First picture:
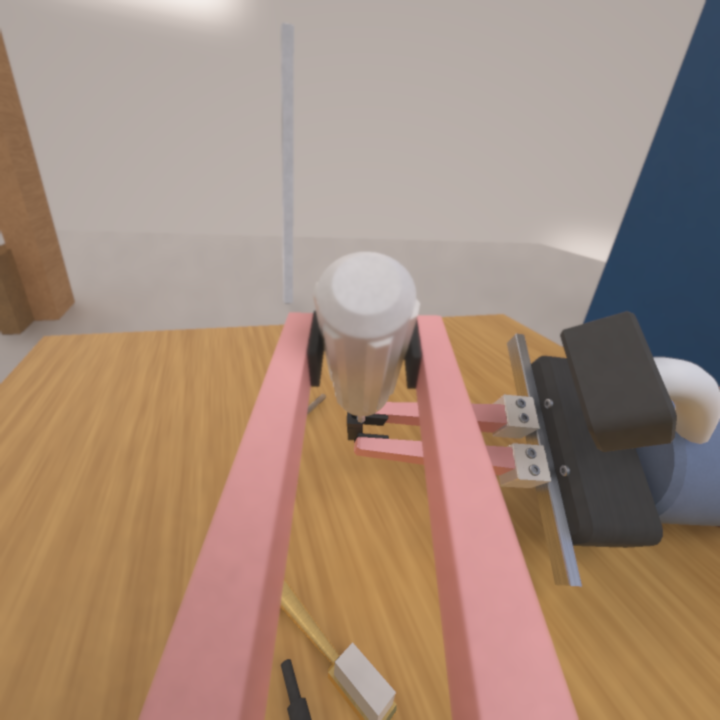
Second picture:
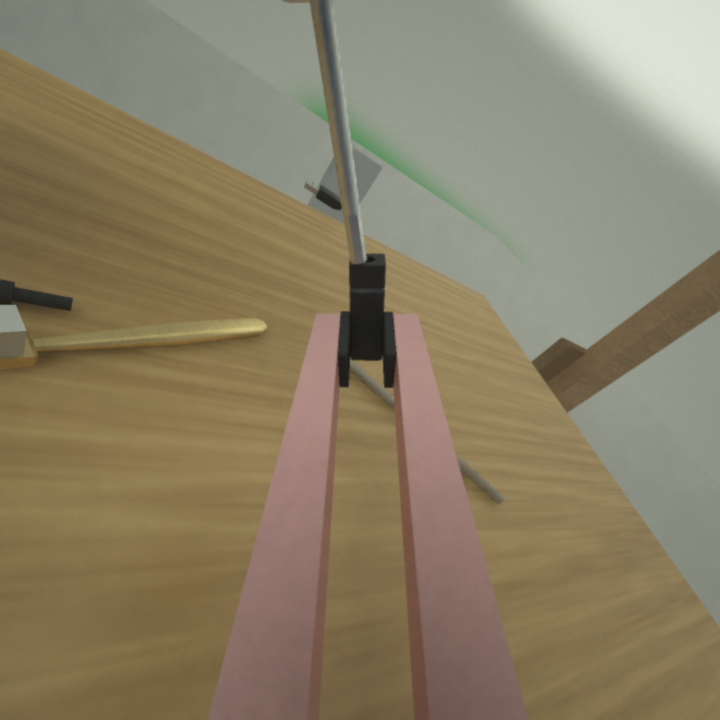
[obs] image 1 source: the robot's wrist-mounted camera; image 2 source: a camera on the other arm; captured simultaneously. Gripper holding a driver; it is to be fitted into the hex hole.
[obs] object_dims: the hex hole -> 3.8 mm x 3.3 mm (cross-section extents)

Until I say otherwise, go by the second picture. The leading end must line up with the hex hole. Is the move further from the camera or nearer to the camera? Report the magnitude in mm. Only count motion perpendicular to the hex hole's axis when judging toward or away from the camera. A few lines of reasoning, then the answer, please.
The second picture: leading end at (358, 262), hex hole at (367, 259)
The first picture: leading end at (361, 419), hex hole at (355, 415)
Let g be the gap along the axis, d the offset away from the second picture's camera, and s the offset to the right in the second picture
s ≈ -1.9 mm
In the second picture it looks -0.6 mm out along the axis: 0.94 g + 0.34 d = -0.6
In the first picture it looks 2.6 mm across the axis (right is positive): -1.0 d + 0.04 s = 2.6
Solving: g = 0.3 mm, d = -2.7 mm
So: 2.7 mm further
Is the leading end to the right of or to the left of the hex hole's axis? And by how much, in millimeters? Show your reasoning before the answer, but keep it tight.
Leading end at (358, 262), hex hole at (367, 259)
Gap along the axis ≈ 0.4 mm
Pushed straight in, it lands at (358, 263)
Its miss has a component of 8.6 px to the left
Scale that way ≈ 4.62 px/mm
Offset = 8.6 / 4.62 = 1.9 mm
So: 1.9 mm left
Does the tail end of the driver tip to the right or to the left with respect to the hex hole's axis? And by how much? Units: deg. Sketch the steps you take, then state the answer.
Leading end at (358, 262)
30 mm back along its center line: (334, 90)
If it were straight, that would be at (358, 88)
The difference has a component of 24.5 px to the left
At about 5.96 px/mm, that's 24.5 / 5.96 = 4.1 mm
Its tail end leans asin(4.1 / 30) = 8° that way, so its leading end points to the right
So: 8° left
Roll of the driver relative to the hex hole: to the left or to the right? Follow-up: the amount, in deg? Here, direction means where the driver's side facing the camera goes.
Hard to tell from this view: probably between 4° left and 25° right. I'd look again from closer, or from another side.
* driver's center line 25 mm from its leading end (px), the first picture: (361, 404)
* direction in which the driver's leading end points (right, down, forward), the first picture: [-0.01, 0.37, 0.93]
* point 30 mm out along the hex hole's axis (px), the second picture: (369, 91)
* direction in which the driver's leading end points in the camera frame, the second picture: [0.14, 0.81, 0.57]
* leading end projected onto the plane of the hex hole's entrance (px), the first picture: (361, 419)
